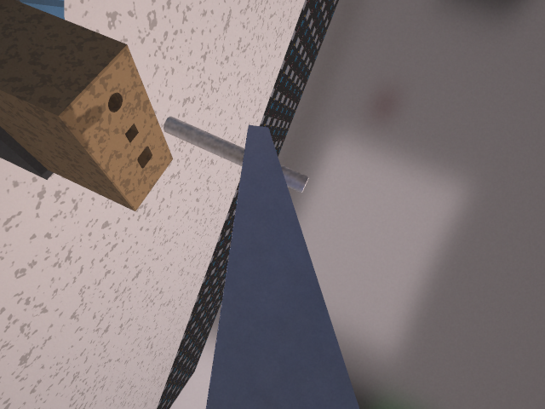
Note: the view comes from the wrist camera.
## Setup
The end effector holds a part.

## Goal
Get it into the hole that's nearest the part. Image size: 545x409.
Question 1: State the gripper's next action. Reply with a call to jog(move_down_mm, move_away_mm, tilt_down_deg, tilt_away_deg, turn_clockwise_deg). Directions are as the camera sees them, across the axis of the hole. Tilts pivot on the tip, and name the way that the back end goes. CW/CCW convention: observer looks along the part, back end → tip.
jog(0.3, 0.2, -1, -2, 0)

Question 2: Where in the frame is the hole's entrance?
(115, 102)

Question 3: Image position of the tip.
(168, 124)

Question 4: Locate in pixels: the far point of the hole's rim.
(121, 105)

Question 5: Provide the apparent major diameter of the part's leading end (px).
17 px

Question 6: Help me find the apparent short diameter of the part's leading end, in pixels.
8 px

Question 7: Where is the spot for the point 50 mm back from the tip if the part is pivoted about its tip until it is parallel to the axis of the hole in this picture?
(302, 181)

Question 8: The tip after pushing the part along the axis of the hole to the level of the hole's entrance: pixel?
(115, 101)
